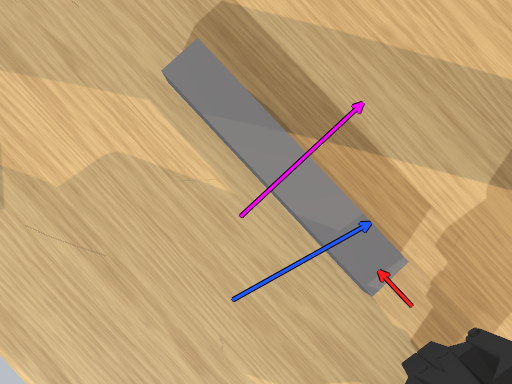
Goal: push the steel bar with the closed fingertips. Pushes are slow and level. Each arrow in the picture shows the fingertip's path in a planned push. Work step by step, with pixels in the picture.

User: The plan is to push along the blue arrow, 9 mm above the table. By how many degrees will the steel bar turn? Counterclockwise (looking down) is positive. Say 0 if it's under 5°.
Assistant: Center of mass: [282, 167]
Path: [233, 299] to [369, 223]
Looking along the push, its line passes 41 mm right of the center of mass.
Pushing on the right turns it counterclockwise.
Answer: 27
